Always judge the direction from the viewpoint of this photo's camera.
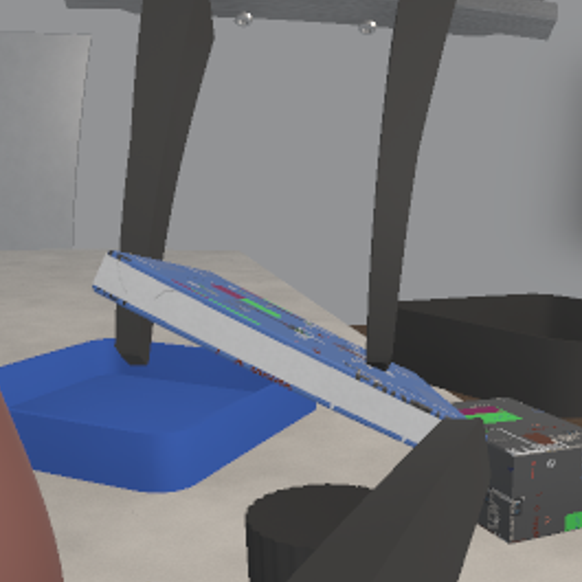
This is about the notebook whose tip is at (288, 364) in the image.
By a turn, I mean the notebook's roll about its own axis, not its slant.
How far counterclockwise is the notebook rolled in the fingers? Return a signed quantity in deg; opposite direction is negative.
-24

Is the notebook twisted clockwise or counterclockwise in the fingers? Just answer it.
Clockwise
